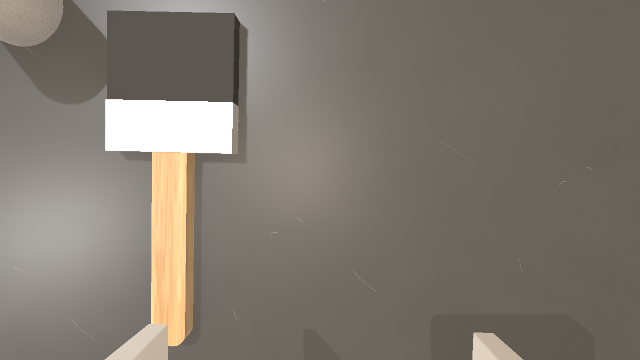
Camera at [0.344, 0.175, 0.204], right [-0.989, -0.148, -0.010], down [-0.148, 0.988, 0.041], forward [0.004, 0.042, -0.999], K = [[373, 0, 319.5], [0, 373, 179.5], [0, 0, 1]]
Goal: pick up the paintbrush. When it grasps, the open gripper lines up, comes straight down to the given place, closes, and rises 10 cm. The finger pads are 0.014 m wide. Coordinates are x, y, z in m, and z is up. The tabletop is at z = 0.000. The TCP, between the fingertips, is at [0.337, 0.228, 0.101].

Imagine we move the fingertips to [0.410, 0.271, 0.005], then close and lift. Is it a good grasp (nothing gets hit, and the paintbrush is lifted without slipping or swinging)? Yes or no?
Yes

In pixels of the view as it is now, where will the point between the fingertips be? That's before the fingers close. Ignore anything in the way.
[178, 320]

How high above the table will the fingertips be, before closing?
0.005 m

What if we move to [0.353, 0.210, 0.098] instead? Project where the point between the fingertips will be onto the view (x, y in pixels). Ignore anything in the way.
[275, 280]

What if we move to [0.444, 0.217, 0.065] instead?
[42, 236]

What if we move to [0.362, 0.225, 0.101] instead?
[233, 331]

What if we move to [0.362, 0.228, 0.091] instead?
[239, 325]
